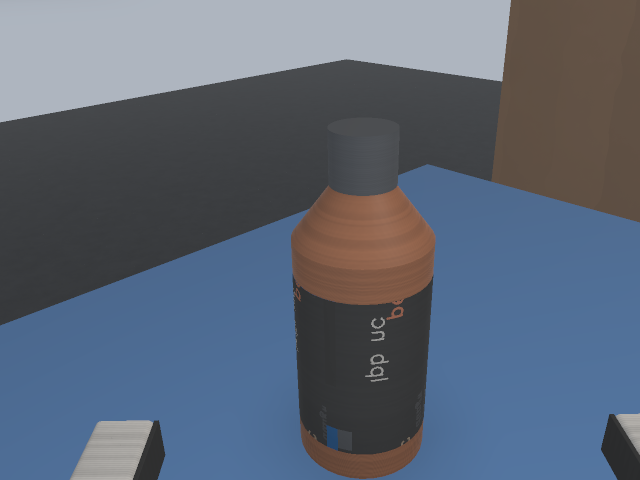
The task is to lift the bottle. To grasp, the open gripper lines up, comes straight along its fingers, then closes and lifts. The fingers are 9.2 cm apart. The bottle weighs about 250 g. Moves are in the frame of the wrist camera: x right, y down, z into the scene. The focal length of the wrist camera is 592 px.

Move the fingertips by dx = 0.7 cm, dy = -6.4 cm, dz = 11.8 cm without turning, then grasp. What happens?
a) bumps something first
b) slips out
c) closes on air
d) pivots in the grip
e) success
e

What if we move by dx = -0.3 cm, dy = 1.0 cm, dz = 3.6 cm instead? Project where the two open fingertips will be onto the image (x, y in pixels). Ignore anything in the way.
[188, 430] and [529, 426]

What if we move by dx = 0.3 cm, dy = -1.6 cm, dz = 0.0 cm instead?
[176, 361] and [618, 355]
